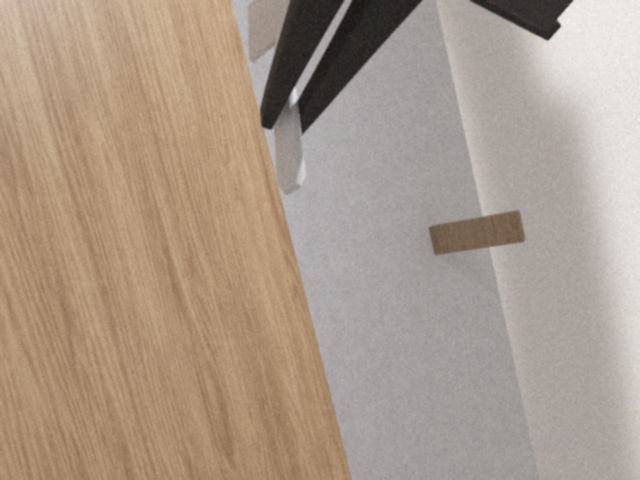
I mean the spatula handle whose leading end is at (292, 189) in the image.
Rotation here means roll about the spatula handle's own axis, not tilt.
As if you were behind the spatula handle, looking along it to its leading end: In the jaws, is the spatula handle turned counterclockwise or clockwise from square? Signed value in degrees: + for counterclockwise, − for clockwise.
24

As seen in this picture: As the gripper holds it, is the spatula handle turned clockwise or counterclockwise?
Clockwise

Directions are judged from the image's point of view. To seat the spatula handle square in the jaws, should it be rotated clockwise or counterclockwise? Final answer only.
Counterclockwise
